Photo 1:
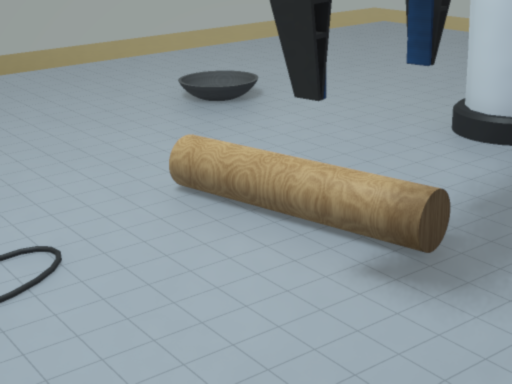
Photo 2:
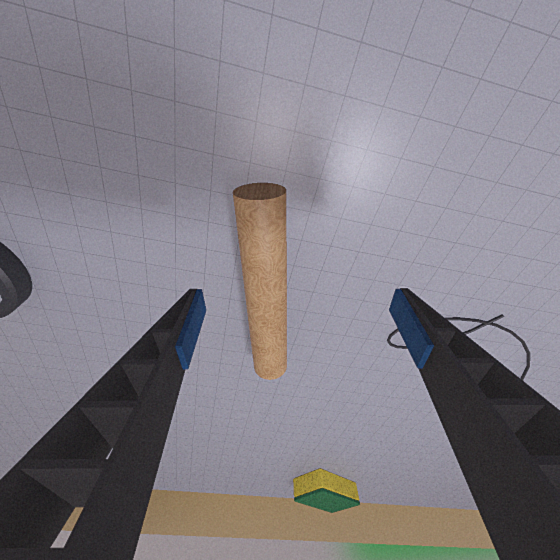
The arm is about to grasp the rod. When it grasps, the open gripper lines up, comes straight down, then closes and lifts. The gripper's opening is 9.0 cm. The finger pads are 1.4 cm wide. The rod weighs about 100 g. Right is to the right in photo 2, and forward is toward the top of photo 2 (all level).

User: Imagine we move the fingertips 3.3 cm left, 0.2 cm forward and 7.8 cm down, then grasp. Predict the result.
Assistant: It's held firmly, and lifts cleanly.

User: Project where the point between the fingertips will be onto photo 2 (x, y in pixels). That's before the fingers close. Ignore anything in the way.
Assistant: (244, 226)

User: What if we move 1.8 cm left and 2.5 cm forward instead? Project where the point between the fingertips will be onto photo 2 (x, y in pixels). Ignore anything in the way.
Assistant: (258, 254)
